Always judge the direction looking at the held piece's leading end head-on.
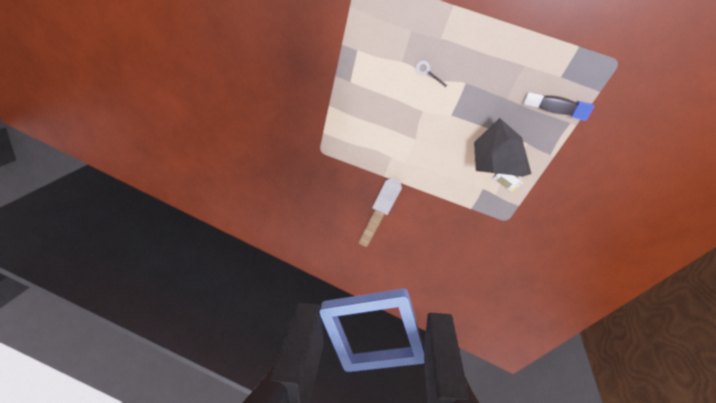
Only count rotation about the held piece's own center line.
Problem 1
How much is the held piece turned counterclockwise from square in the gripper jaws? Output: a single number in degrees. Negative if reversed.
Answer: -16
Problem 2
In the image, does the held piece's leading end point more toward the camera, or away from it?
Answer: away
